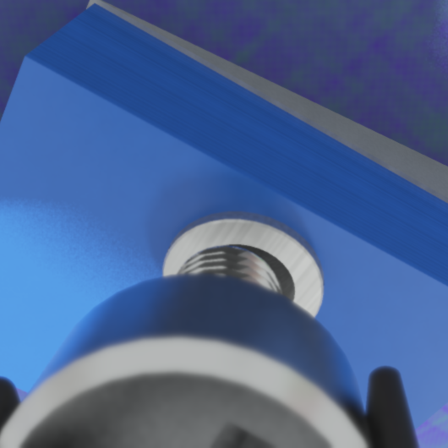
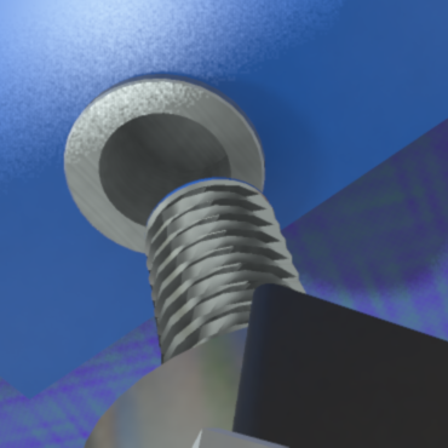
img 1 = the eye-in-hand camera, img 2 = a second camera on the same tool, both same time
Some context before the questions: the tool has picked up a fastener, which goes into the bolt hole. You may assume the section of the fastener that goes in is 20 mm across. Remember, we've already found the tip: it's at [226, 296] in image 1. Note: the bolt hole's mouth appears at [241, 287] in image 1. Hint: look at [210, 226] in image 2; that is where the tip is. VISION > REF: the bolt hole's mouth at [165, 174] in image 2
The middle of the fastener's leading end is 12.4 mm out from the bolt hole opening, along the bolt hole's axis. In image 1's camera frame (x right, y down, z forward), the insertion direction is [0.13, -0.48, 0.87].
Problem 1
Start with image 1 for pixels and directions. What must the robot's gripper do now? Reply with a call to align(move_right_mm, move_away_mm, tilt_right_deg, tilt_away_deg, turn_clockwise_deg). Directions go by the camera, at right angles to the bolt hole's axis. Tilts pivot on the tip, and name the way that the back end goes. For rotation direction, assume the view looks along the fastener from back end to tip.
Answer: align(2.3, 8.6, -2, 19, 0)
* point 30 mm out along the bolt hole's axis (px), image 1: [212, 417]
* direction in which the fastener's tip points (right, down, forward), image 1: [0.03, -0.18, 0.98]
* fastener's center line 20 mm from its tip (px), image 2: [236, 328]
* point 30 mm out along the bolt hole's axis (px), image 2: [126, 277]
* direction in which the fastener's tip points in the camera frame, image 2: [-0.32, -0.56, 0.76]
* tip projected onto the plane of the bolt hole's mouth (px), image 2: [217, 189]
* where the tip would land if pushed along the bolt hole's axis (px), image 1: [237, 252]
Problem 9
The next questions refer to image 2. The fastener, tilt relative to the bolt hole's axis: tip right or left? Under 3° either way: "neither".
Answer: left
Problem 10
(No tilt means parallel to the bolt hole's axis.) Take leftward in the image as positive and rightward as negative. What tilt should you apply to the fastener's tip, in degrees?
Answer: -18°
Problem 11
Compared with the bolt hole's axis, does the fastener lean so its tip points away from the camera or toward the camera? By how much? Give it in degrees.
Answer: toward, 8°
